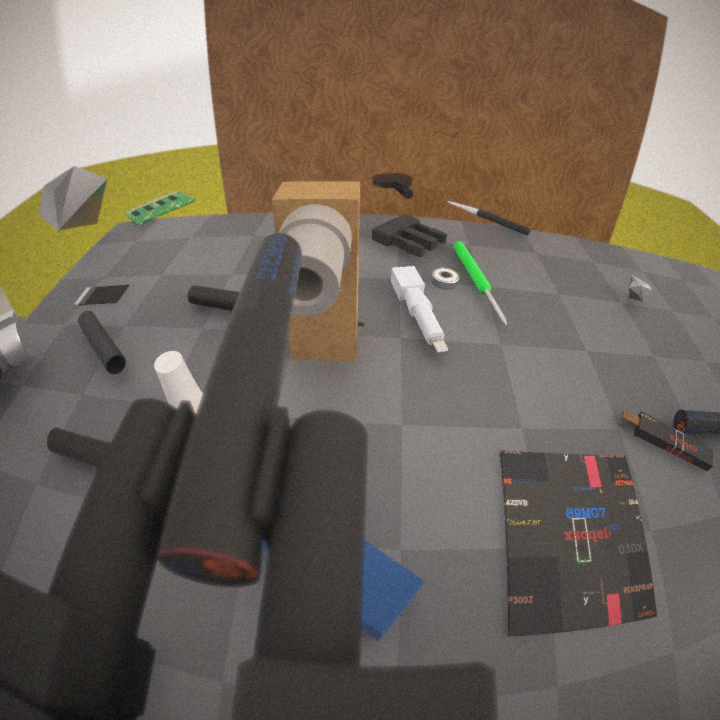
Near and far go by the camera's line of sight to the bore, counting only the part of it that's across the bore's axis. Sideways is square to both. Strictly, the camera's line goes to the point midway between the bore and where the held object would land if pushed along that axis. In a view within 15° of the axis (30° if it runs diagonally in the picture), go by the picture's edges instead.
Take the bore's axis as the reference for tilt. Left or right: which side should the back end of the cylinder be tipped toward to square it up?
Left
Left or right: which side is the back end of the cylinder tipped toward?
Right
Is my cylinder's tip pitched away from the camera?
Yes.
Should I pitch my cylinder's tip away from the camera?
No.
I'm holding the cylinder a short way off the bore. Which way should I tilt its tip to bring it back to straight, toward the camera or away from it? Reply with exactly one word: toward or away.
toward
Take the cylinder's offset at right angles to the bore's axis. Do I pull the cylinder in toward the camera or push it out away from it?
Push it out away from the camera, 13.5 mm.
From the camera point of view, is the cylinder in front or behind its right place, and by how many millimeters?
In front, 13.5 mm
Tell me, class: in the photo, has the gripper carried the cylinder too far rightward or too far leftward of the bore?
It has carried it too far leftward.
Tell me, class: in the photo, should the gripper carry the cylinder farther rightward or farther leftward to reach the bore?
It should carry it farther rightward.
